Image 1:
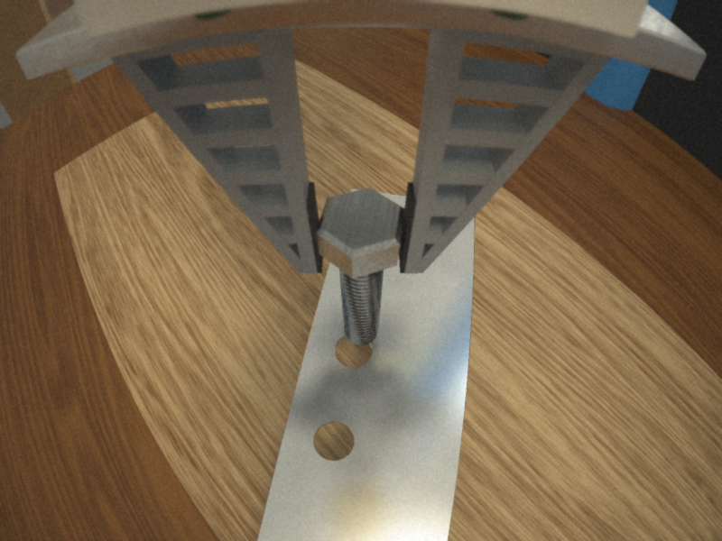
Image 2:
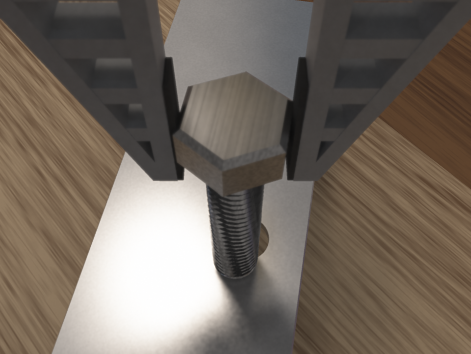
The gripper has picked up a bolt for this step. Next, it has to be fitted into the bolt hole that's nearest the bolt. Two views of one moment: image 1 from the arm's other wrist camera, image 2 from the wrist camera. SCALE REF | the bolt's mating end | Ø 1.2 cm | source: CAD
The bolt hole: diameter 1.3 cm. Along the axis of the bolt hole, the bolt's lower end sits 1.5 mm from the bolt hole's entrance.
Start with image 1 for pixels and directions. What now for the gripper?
Shift the bolt 2.9 mm left and 6.6 mm toward the camera. Then slide it straight in.
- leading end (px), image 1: (361,330)
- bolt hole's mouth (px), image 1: (353,350)
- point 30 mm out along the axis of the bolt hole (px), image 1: (351,309)
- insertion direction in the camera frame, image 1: [0.00, 0.56, 0.83]
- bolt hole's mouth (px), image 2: (245,238)
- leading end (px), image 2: (235,258)
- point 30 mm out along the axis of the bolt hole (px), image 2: (247,179)
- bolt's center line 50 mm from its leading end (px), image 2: (234,146)
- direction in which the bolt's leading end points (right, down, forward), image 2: [0.00, 0.53, 0.85]
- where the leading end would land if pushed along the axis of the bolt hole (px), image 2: (235,260)
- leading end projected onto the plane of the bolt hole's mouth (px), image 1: (361,332)
